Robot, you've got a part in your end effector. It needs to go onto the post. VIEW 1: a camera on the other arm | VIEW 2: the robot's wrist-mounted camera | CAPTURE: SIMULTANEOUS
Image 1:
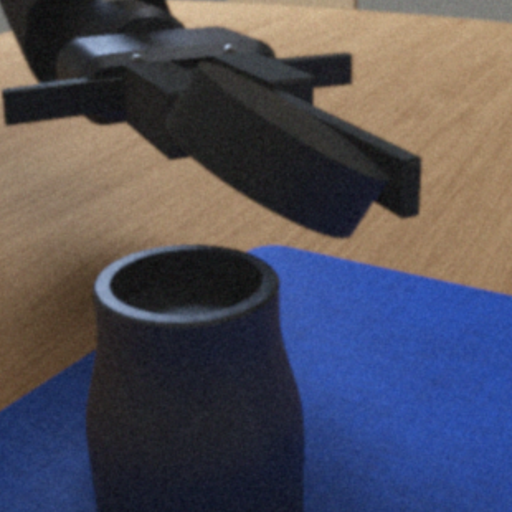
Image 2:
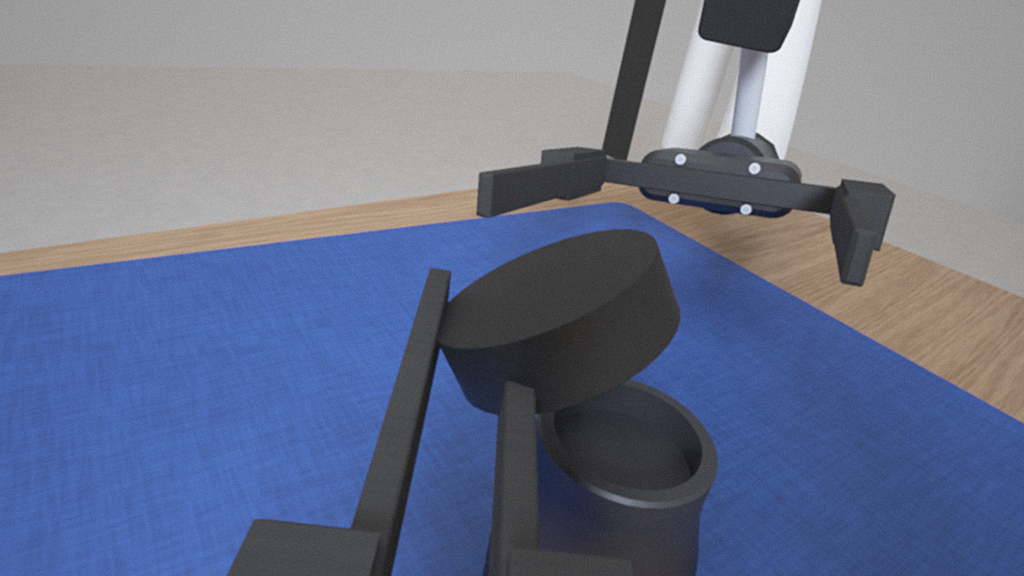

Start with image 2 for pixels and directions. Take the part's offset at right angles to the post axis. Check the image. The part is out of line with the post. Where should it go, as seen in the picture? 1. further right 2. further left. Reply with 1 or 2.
1

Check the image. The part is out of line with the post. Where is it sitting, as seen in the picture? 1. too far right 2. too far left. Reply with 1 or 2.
2

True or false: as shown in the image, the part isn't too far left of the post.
False

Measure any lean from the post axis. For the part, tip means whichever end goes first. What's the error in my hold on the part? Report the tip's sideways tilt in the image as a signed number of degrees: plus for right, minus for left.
32°

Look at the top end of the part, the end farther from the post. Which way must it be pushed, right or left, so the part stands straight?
Right

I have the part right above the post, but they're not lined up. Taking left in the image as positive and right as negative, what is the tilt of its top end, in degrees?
32°
